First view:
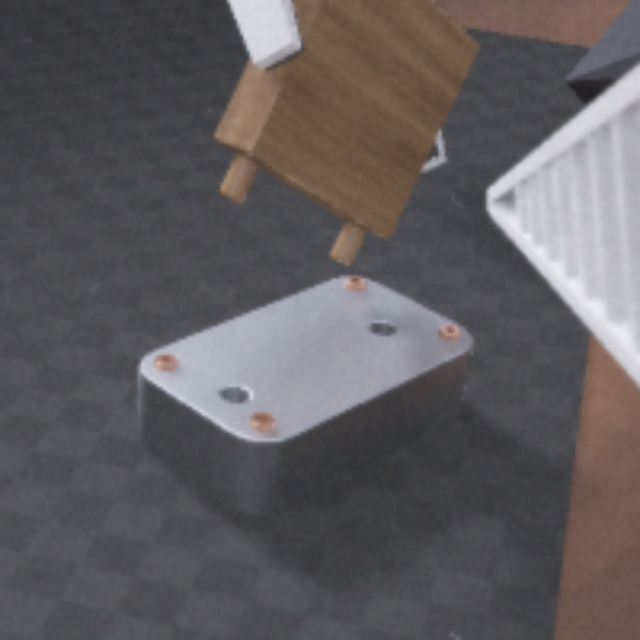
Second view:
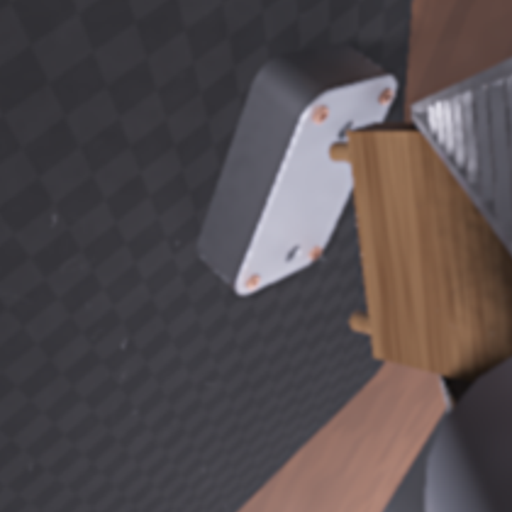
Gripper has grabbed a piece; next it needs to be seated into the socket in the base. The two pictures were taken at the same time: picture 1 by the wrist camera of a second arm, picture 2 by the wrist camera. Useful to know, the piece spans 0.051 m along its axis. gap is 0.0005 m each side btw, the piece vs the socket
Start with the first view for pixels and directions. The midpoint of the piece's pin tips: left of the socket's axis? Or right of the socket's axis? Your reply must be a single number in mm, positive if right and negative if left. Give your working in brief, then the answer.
Leading end at (288, 232), socket at (312, 359)
Gap along the axis ≈ 18.5 mm
Pushed straight in, it lands at (279, 317)
Its miss has a component of 36.6 px left
Scale that way ≈ 5.23 px/mm
Offset = 36.6 / 5.23 = 7.0 mm
=> -7.0
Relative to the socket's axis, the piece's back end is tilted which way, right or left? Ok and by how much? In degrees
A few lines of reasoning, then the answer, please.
Leading end at (288, 232)
30 mm back along its center line: (356, 87)
If it were straight, that would be at (303, 80)
The difference has a component of 53.9 px right
At about 5.46 px/mm, that's 53.9 / 5.46 = 9.9 mm
Its back end leans asin(9.9 / 30) = 19° that way, so its leading end points left
=> 19 degrees right
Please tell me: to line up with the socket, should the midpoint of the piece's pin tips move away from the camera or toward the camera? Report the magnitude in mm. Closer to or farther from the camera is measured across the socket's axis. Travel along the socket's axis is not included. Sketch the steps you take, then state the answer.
The first view: leading end at (288, 232), socket at (312, 359)
The second view: leading end at (344, 237), socket at (318, 195)
Let g be the gap along the axis, d the offset away from the first view's camera, and s the offset to the right in the first view
s ≈ -7.0 mm
In the first view it looks 23.3 mm out along the axis: 0.86 g + 0.5 d + 0.01 s = 23.3
In the second view it looks 10.6 mm out along the axis: 0.92 g - 0.39 d + 0.09 s = 10.6
Solving: g = 18.5 mm, d = 14.9 mm
=> 14.9 mm toward
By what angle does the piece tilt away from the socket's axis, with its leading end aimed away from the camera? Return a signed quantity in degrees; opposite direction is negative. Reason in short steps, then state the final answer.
If it were straight, the piece would be seen about 65° from end-on
It's seen about 93° from end-on
Its back end leans 93 - 65 = 28° away from the camera, so its leading end points toward the camera
=> -28
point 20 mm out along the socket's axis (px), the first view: (323, 263)
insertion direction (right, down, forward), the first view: [-0.09, 0.85, 0.52]
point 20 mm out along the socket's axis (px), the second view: (376, 243)
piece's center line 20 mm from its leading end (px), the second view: (416, 247)
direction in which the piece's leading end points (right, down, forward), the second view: [-0.71, -0.06, 0.70]
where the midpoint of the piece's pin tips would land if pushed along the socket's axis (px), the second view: (287, 190)
